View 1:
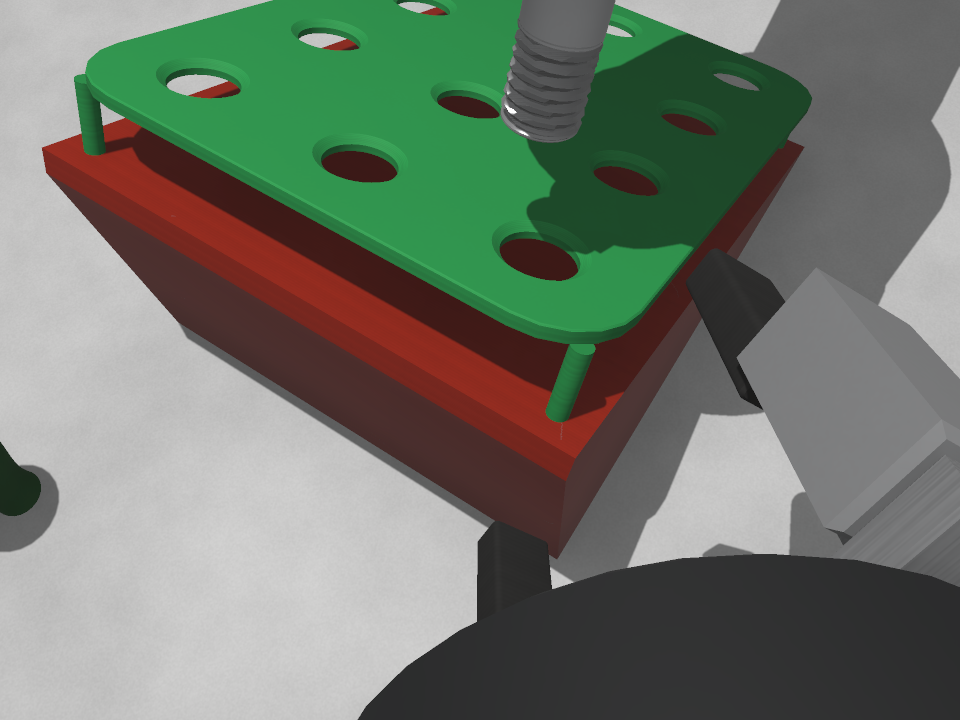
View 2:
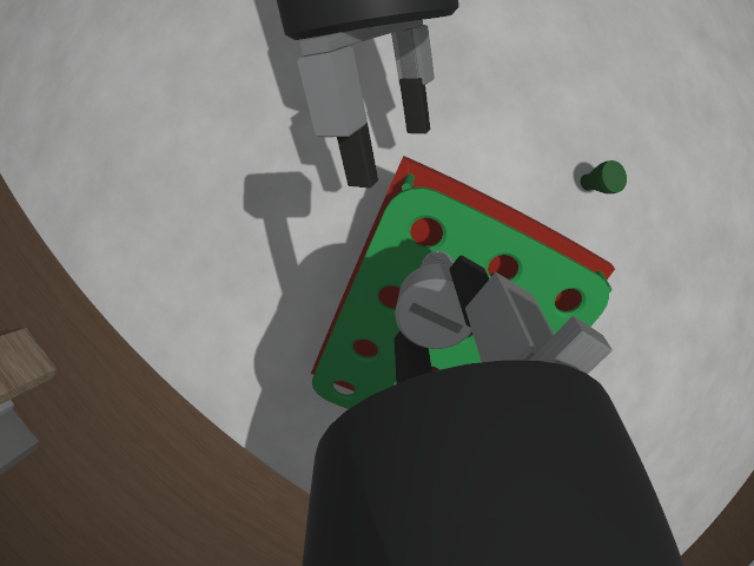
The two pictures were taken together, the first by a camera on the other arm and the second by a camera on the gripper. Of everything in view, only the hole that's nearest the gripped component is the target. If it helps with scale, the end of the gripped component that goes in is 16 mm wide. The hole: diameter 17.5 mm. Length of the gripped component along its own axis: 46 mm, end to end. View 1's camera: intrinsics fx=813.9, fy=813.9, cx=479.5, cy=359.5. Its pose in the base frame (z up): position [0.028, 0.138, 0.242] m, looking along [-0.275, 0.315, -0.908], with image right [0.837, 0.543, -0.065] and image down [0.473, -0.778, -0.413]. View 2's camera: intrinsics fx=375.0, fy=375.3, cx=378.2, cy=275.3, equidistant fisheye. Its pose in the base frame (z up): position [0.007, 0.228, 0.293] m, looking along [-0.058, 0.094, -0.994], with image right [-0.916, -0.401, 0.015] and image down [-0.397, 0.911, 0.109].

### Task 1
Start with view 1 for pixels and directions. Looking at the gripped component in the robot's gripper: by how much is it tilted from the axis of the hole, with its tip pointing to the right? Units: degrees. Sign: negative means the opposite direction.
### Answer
1
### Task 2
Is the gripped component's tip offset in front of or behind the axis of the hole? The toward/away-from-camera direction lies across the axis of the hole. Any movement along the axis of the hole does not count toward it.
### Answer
behind
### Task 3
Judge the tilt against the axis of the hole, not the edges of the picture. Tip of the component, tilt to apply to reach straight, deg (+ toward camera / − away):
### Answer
5°
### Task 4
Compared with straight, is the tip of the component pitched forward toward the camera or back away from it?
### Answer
The tip is pitched back away from the camera.
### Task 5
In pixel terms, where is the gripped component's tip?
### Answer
[539, 121]
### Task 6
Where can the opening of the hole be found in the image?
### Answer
[542, 248]
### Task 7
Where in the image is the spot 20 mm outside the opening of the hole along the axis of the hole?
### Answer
[567, 164]
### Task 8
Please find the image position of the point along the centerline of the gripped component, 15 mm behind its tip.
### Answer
[557, 47]
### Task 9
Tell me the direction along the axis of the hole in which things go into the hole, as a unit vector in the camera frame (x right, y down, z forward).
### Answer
[-0.19, 0.73, 0.66]
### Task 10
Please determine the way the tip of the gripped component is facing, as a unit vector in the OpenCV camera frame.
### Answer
[-0.16, 0.67, 0.73]
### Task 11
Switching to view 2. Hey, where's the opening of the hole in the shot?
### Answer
[426, 234]
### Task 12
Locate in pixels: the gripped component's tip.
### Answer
[438, 265]
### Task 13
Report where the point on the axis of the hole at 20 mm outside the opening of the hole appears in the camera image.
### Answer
[423, 251]
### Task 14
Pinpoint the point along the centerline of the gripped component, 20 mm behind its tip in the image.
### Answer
[437, 285]
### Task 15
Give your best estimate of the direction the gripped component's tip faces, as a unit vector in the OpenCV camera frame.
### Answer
[0.15, -0.44, 0.89]
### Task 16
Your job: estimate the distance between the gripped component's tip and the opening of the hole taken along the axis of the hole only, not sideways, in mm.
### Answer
25.1
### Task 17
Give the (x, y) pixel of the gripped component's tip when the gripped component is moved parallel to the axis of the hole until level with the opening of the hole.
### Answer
[439, 242]
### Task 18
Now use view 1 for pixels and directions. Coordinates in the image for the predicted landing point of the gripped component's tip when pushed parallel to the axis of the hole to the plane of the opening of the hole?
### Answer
[510, 229]
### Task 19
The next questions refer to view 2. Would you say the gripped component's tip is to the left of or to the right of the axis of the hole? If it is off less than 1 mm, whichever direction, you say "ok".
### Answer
right
